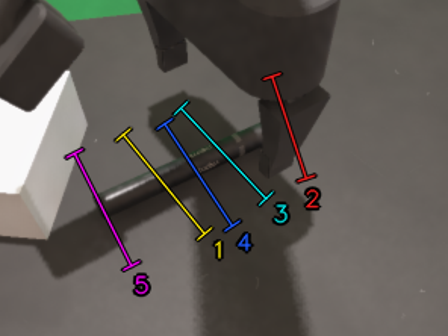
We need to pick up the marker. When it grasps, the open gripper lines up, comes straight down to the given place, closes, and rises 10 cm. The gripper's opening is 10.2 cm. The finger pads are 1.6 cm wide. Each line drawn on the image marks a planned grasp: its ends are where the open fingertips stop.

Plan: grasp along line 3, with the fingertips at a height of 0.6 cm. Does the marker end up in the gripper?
Yes.
